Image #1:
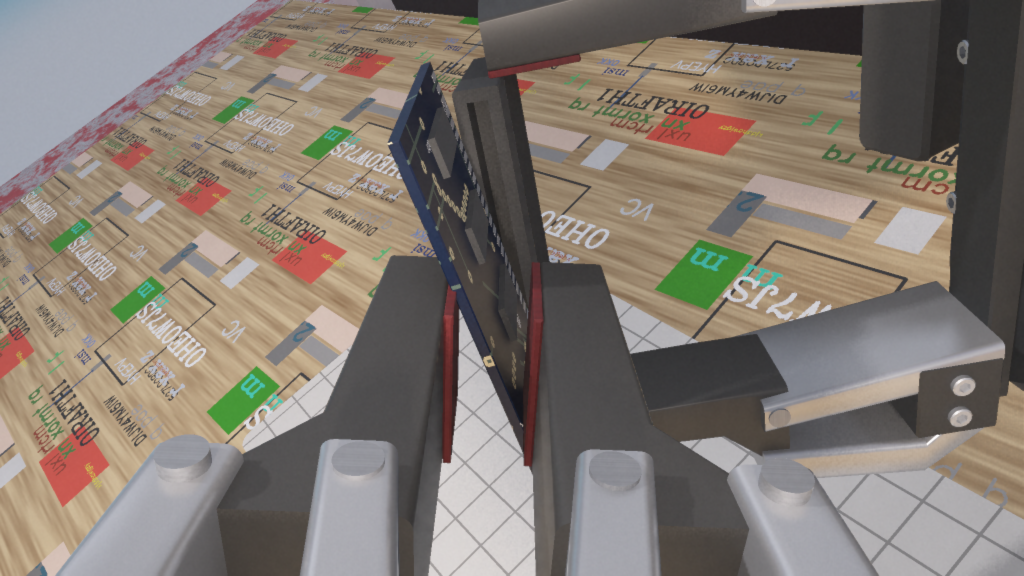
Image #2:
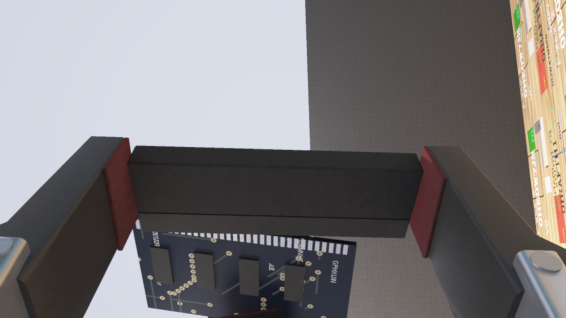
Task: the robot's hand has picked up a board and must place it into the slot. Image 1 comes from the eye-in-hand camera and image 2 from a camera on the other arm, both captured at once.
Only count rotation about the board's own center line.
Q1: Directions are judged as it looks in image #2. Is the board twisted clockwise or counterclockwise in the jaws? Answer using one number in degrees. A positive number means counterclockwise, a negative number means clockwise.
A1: -22

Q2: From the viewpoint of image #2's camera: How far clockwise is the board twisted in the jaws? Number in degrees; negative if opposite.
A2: 22
